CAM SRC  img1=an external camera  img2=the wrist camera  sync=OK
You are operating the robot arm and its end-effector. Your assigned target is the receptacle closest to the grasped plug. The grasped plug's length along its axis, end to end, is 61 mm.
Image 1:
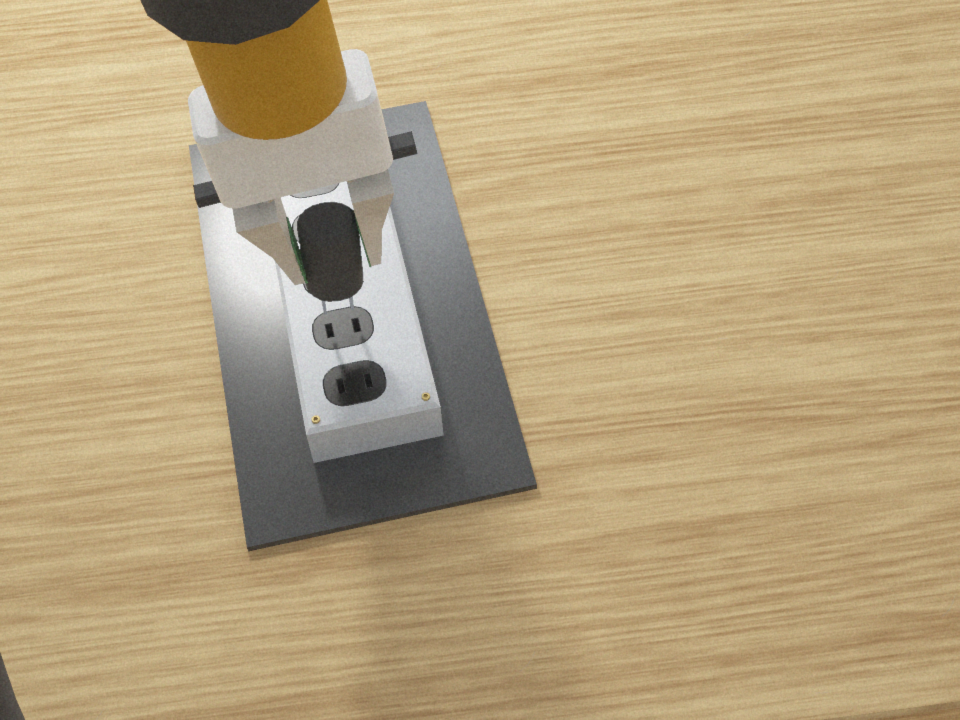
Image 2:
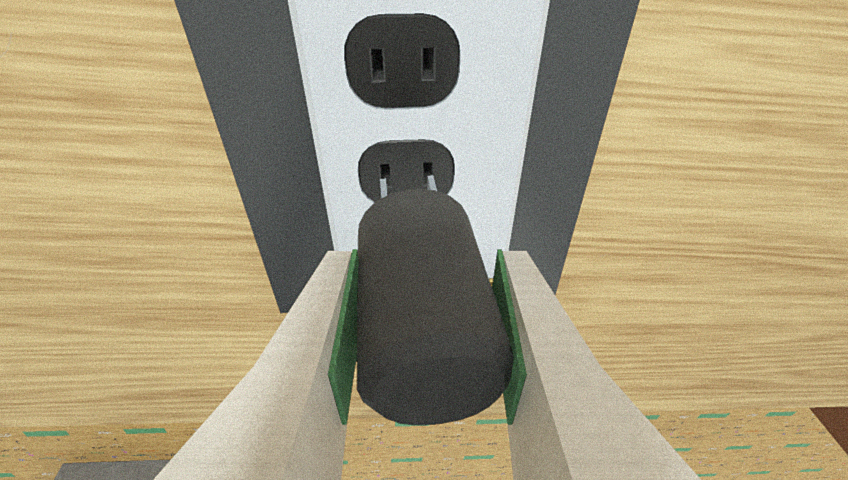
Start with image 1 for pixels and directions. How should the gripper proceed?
Swing the grasped plug's back end 3 degrees left, pivoting on its tip. Shift the grasped plug 3.5 mm to the near side. Then push it straight in.
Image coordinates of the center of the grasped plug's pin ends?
(338, 307)
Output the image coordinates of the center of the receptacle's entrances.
(342, 327)
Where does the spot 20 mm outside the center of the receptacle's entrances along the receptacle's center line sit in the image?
(337, 302)
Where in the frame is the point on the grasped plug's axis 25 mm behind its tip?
(333, 273)
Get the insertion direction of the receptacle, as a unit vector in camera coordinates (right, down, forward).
[0.03, 0.57, 0.82]
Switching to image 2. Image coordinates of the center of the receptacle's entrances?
(406, 175)
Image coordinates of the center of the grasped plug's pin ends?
(407, 186)
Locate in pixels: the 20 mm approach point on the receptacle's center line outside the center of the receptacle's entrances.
(409, 215)
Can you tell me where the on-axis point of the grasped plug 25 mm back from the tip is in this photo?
(416, 246)
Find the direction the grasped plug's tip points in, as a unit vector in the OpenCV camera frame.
[-0.12, -0.63, 0.76]
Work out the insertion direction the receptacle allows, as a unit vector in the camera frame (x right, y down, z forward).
[-0.08, -0.63, 0.77]
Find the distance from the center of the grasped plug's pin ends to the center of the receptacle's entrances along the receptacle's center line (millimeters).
11.5
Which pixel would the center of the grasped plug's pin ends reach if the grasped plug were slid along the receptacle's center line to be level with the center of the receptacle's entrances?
(405, 165)
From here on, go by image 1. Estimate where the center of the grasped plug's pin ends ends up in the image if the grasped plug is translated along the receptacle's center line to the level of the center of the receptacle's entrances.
(340, 322)
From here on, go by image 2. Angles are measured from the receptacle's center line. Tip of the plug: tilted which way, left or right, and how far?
3° to the left
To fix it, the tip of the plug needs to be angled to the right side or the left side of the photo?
It needs to be angled to the right side.
